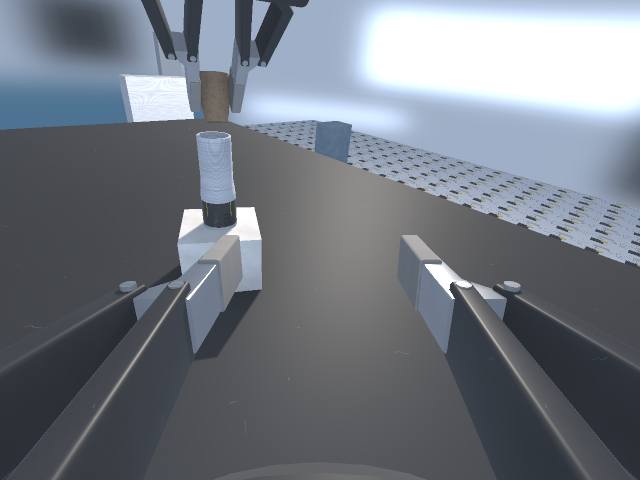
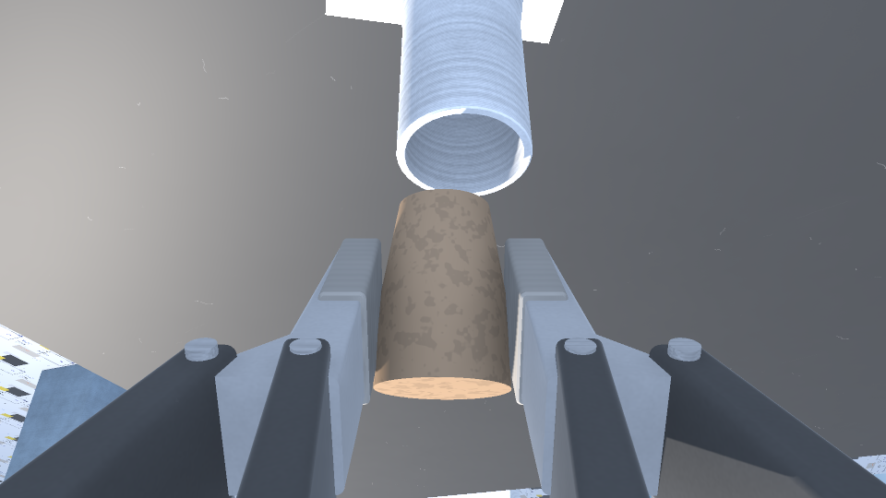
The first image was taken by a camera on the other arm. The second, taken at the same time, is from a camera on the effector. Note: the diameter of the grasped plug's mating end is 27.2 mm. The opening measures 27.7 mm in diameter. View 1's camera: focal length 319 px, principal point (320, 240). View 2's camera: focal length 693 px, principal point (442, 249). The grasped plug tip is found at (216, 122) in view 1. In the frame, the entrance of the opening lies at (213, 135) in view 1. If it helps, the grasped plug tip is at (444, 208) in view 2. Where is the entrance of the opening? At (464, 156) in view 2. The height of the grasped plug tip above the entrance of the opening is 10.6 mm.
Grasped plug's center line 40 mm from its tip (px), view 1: (212, 75)
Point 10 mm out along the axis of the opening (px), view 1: (212, 124)
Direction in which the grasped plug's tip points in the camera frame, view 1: [0.00, 0.95, 0.30]
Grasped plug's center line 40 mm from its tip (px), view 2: (442, 382)
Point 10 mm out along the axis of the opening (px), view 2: (465, 190)
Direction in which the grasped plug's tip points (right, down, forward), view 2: [0.01, -0.94, 0.35]
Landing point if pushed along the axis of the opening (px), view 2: (444, 172)
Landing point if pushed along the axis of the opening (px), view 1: (217, 133)

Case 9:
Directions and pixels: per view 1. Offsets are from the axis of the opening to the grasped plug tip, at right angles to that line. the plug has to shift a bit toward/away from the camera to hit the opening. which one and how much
toward, 6 mm

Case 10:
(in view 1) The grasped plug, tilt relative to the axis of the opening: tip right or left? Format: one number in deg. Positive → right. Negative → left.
1

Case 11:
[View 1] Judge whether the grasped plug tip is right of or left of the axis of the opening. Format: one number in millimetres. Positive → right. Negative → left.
4

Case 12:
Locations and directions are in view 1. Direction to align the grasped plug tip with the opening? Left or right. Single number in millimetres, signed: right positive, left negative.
-4

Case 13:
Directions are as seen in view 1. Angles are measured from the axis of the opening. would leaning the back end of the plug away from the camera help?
no

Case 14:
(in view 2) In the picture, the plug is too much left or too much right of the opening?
Too much left
